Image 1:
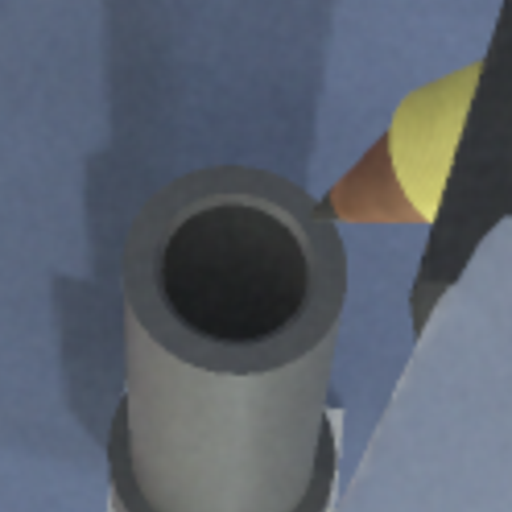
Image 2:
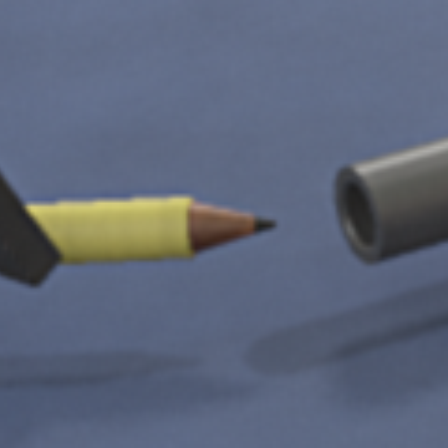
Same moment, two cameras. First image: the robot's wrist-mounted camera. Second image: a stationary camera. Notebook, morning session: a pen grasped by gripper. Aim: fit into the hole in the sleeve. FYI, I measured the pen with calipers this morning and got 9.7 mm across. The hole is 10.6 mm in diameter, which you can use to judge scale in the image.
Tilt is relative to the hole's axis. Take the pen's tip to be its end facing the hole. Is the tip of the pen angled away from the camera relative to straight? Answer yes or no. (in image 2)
no

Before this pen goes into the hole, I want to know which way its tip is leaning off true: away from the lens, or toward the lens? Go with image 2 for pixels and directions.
Toward the lens

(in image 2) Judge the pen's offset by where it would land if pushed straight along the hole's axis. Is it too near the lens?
No

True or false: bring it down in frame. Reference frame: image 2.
True

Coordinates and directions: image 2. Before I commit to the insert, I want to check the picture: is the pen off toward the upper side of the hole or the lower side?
It's off toward the upper side in the picture.

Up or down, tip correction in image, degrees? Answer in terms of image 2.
Up 13°

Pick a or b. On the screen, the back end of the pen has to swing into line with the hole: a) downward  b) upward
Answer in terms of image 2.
a

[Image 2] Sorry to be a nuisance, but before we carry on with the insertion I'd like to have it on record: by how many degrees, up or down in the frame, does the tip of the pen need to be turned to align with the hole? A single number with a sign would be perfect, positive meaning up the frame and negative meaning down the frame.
+13°
